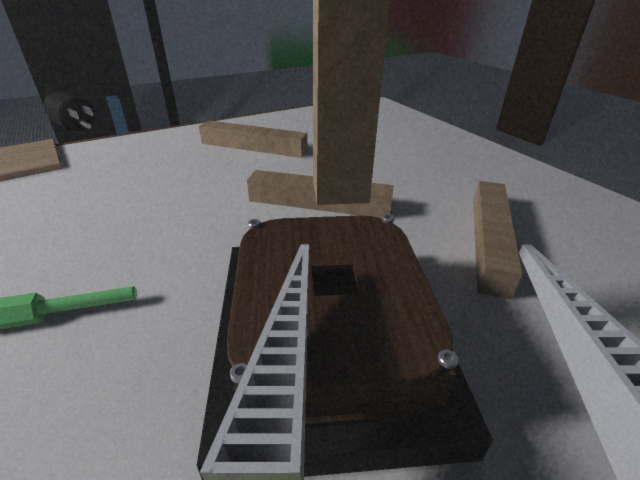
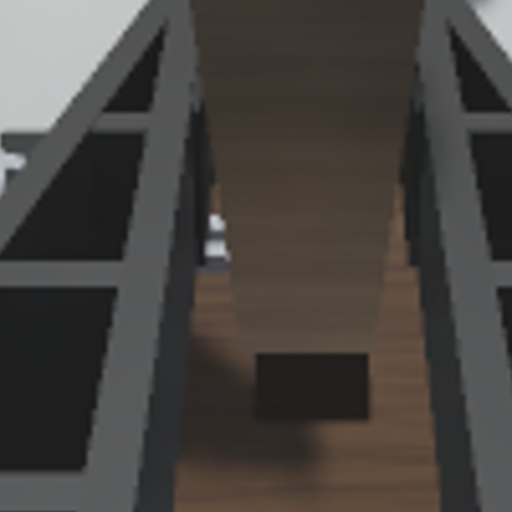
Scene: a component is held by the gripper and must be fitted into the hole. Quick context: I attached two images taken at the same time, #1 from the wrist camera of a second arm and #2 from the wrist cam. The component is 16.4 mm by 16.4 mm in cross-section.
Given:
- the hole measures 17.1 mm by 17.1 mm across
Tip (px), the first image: (339, 191)
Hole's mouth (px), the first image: (334, 279)
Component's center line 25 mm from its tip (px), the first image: (343, 113)
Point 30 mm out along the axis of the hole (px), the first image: (337, 212)
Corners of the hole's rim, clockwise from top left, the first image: (311, 266), (353, 264), (360, 293), (314, 296)
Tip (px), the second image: (307, 288)
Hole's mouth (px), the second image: (312, 364)
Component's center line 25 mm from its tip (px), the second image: (307, 221)
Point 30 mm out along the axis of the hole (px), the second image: (312, 306)
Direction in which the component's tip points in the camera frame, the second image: [0.00, 0.41, 0.91]
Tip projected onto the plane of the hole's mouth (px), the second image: (307, 366)
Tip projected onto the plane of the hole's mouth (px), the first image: (335, 280)
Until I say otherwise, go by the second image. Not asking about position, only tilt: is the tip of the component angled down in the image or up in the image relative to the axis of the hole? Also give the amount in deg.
0°
